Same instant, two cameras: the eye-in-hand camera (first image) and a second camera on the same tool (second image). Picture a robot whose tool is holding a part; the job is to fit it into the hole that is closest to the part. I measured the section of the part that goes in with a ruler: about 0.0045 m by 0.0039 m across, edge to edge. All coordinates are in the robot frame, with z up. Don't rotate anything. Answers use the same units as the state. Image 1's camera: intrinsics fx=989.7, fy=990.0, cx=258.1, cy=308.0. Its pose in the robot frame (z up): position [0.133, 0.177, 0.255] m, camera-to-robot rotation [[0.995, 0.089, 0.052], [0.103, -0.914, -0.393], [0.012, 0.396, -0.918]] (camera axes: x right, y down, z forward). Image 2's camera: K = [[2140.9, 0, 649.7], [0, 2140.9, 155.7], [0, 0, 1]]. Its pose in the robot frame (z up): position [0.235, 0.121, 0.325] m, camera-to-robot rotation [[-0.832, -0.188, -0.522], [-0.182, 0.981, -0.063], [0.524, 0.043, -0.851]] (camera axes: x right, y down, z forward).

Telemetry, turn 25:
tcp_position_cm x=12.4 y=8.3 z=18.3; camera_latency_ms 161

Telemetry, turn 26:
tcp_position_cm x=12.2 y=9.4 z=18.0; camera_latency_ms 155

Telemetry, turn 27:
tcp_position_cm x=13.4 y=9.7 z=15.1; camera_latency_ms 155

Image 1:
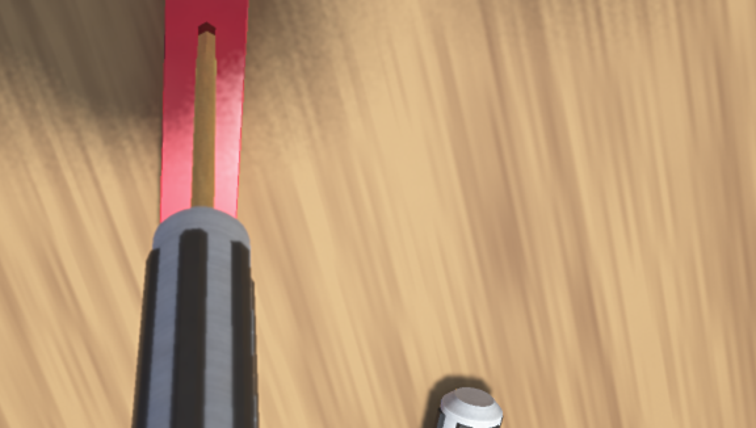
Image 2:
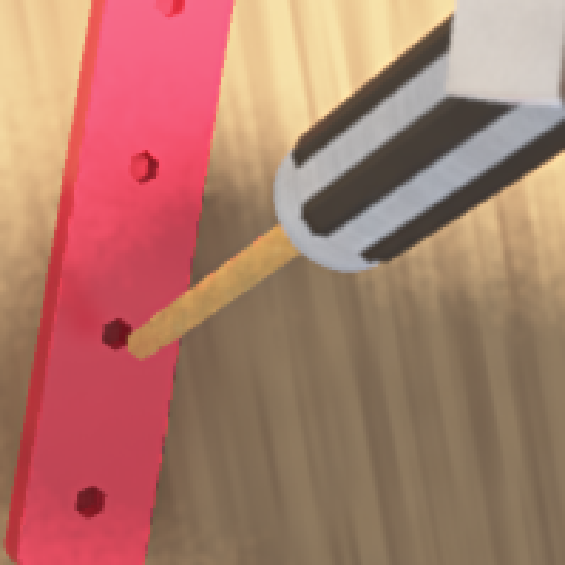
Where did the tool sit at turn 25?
x=12.4 y=8.3 z=18.3

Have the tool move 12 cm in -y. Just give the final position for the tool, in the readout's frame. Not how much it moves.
x=13.4 y=-2.3 z=15.1
